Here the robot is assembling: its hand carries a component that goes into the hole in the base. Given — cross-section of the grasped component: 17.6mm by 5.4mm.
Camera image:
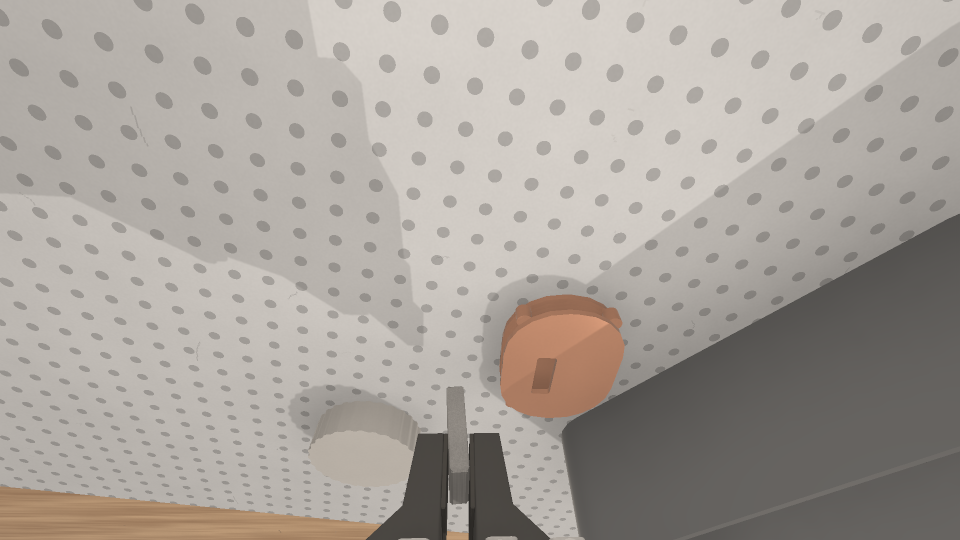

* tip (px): [454, 402]
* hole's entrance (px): [543, 376]
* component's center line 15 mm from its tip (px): [457, 444]
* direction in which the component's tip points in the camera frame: [-0.09, -0.54, 0.84]
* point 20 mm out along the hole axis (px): [552, 430]
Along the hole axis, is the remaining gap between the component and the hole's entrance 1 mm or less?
no
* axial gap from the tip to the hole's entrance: 9.0 mm
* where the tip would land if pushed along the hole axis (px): [456, 380]
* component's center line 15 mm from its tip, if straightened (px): [452, 446]
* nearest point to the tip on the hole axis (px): [547, 399]
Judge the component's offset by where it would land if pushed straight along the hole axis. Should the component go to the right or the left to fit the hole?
It should go to the right.
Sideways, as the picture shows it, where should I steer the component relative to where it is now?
Further right
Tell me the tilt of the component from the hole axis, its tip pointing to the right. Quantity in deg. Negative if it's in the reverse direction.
-5.7
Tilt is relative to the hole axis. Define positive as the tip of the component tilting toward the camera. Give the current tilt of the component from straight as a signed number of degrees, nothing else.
-2.8
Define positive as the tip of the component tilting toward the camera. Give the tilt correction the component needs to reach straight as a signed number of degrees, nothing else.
2.8
